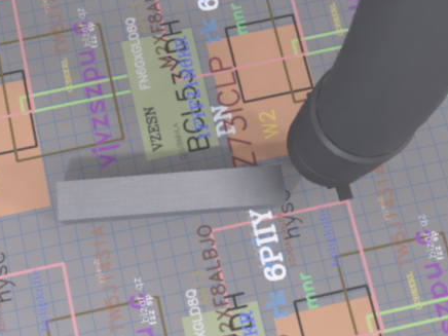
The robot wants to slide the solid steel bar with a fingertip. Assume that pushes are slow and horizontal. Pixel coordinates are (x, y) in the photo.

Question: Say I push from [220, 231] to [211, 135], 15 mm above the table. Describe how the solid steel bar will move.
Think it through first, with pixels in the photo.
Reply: In the photo, it goes mostly up.
The center of mass is at [170, 195].
The push's line passes right of the center of mass.
Pushing up, right of the center of mass, turns it counterclockwise.
Answer: It slides, and turns counterclockwise by about 40° (seen from above).
